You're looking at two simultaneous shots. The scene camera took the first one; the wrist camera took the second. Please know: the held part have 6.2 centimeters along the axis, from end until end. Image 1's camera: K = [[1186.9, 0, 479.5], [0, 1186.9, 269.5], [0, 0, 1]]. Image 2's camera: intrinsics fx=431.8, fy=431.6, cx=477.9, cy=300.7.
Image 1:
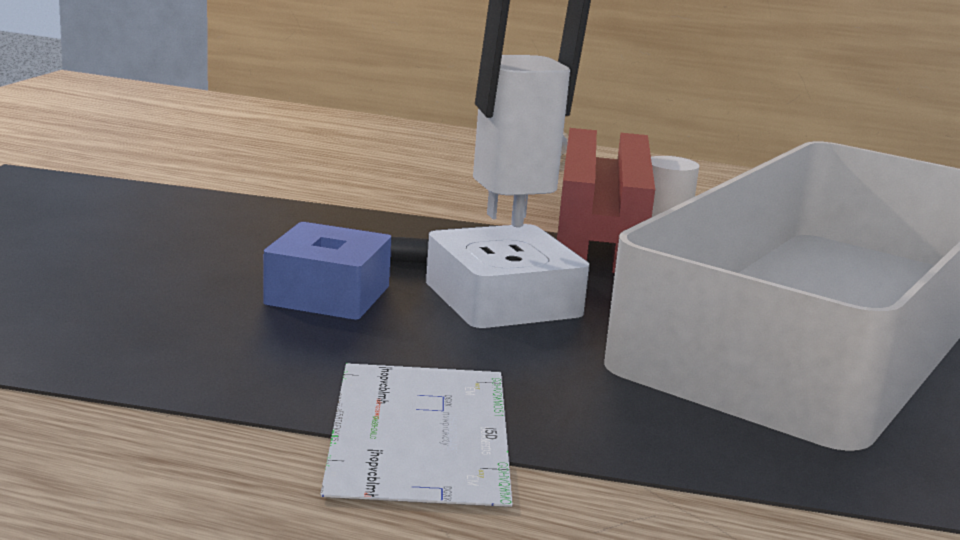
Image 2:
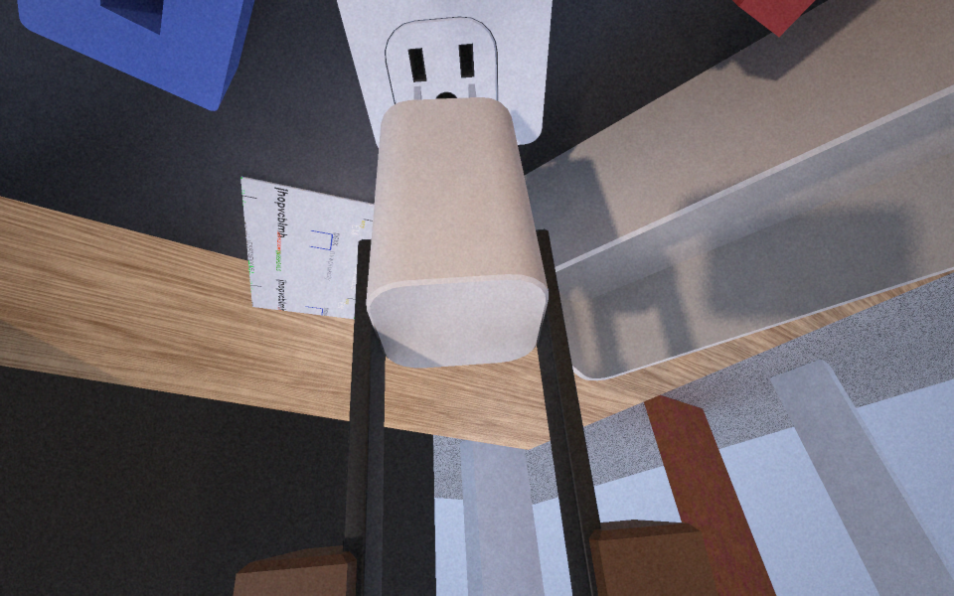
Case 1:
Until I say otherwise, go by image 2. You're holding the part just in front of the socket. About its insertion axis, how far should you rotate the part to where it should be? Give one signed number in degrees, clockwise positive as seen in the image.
-2.7°
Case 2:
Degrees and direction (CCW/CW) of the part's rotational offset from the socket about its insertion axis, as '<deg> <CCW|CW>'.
2.7 CW
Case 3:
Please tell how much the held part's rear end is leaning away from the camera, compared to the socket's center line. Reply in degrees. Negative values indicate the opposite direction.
0.8
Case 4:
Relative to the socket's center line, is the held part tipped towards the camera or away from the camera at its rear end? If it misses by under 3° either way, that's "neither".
neither
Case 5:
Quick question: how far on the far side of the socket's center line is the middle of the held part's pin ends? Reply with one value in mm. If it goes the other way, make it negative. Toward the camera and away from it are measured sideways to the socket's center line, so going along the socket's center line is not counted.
1.1
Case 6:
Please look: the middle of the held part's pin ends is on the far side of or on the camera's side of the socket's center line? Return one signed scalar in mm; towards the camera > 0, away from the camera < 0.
-1.1
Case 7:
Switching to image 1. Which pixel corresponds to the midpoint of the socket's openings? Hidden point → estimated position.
(507, 253)
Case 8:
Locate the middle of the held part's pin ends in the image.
(511, 220)
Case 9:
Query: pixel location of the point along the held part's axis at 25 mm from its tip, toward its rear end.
(517, 159)
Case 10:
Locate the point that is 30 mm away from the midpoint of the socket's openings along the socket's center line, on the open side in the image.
(513, 180)
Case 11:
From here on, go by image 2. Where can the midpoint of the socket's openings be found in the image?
(444, 83)
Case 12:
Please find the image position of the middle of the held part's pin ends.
(446, 116)
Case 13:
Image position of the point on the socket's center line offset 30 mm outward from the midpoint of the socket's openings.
(448, 152)
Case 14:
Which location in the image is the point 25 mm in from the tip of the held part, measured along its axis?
(450, 183)
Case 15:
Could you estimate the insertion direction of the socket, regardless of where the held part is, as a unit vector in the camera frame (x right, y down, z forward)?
[-0.08, -0.81, 0.58]
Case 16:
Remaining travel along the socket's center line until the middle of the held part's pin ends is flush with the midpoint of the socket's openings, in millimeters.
14.0 mm
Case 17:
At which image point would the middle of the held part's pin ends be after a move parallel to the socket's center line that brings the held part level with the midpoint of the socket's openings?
(444, 86)
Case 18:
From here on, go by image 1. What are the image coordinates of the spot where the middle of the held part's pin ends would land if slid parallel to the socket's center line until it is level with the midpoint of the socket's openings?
(508, 254)
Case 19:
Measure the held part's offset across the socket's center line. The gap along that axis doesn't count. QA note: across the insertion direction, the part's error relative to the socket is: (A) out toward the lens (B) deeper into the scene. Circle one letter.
A
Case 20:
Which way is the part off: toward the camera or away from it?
Toward the camera, 1.0 mm.
